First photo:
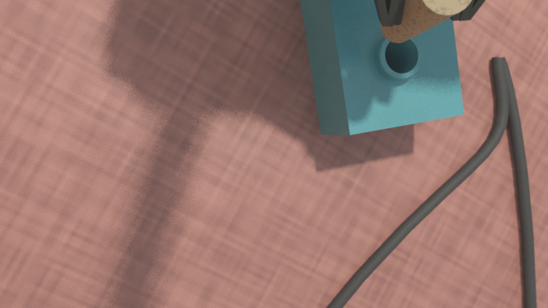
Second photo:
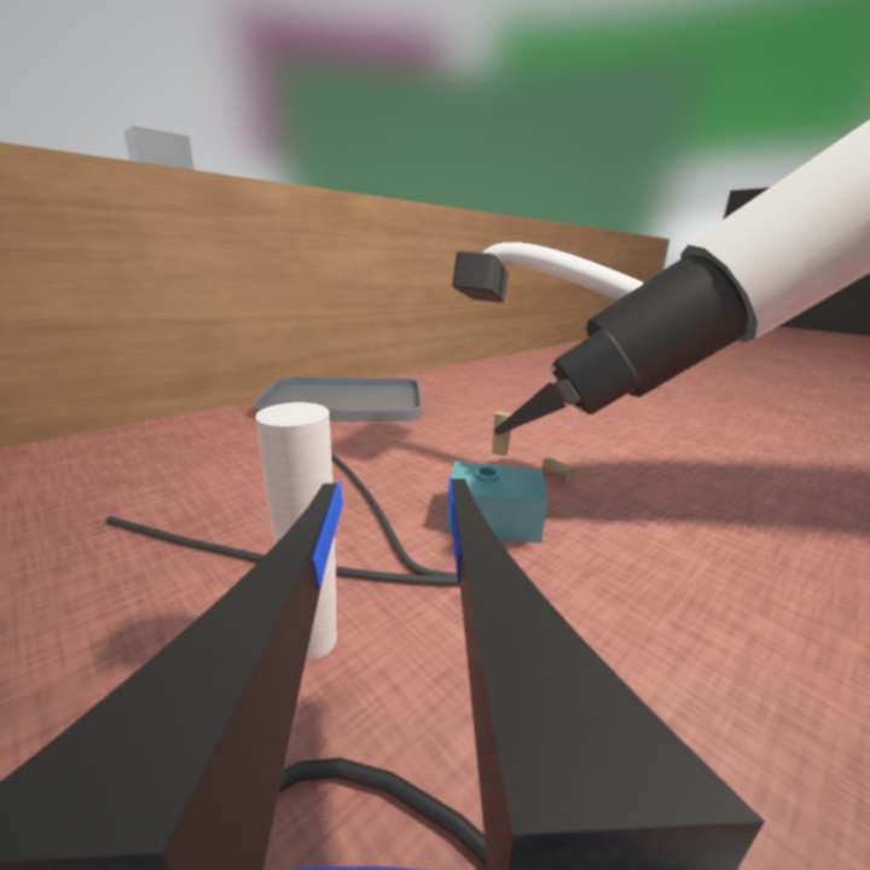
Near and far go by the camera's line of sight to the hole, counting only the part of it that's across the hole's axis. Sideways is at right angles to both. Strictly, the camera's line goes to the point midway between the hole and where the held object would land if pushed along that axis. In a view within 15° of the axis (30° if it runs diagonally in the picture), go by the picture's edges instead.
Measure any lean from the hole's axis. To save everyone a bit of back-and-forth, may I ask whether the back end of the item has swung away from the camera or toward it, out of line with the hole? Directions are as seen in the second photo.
Away

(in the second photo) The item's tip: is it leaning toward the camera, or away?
toward

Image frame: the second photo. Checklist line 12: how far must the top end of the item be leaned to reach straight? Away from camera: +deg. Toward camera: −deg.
-9°

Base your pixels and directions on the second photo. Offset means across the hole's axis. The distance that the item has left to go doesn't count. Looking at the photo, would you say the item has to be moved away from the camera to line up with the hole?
No

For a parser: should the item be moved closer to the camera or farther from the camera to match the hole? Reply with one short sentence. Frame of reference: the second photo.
It should be moved closer to the camera.

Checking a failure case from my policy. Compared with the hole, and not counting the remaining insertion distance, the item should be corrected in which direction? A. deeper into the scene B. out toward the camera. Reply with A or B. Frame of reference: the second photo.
B

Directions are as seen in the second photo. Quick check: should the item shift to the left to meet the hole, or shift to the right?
It should shift to the left.

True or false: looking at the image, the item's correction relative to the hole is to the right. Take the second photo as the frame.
False

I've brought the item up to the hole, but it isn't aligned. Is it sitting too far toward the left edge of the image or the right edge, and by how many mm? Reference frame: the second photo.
The right edge, 6.9 mm
